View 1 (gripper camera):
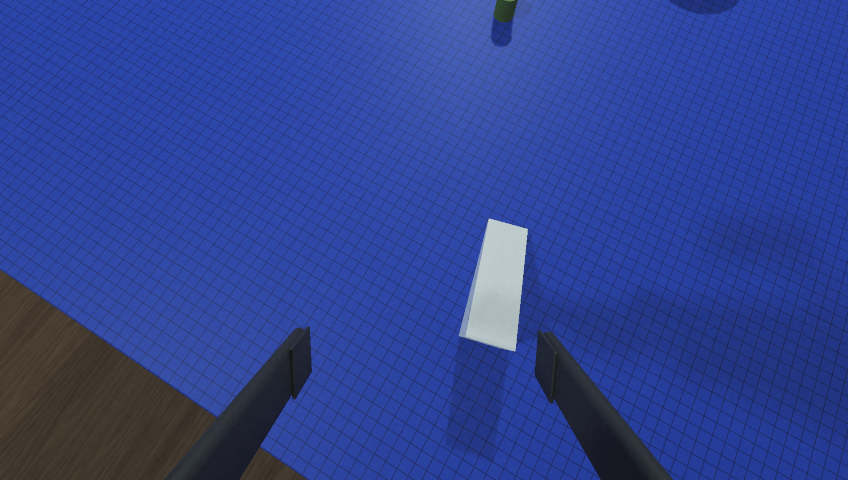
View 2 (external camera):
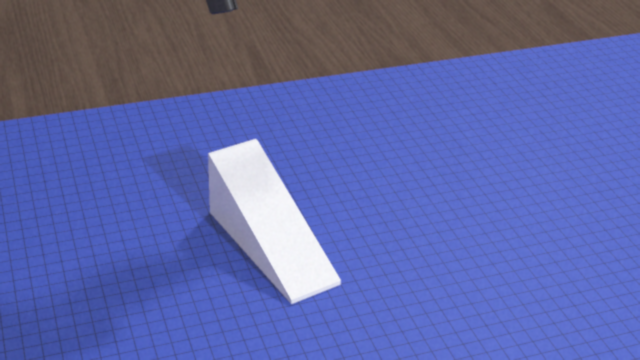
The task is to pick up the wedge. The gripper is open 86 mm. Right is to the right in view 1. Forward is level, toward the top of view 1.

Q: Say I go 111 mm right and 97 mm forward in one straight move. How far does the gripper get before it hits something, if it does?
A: All the way
